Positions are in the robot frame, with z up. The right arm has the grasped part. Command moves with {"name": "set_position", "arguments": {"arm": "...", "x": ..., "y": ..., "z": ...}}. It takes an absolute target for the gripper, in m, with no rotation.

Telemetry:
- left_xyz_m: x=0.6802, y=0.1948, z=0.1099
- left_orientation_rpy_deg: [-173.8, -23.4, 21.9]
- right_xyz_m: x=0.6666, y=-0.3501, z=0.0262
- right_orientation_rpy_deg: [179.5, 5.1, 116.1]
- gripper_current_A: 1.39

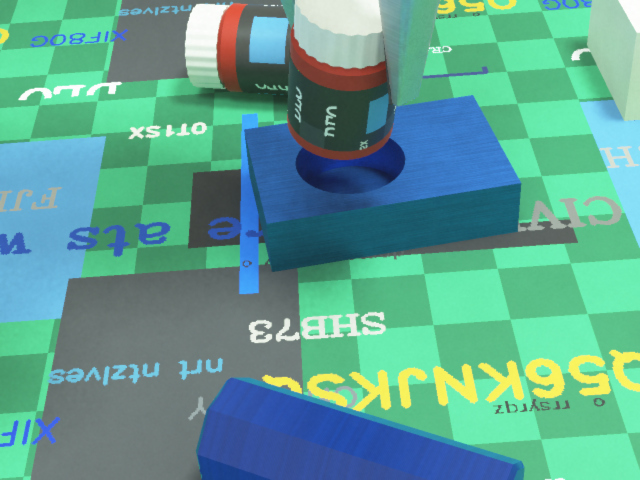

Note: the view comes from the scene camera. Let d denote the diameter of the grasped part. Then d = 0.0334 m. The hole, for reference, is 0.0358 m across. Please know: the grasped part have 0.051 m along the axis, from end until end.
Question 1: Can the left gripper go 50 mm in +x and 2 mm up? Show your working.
Now at x=0.6802, y=0.1948, z=0.1099
Move by x=0.0500, y=0.0000, z=0.0020
x: 0.6802 + 0.0500 = 0.7302
y: 0.1948 + 0.0000 = 0.1948
z: 0.1099 + 0.0020 = 0.1119
So: {"name": "set_position", "arguments": {"arm": "left", "x": 0.7302, "y": 0.1948, "z": 0.1119}}
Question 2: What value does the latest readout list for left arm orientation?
[-173.8, -23.4, 21.9]
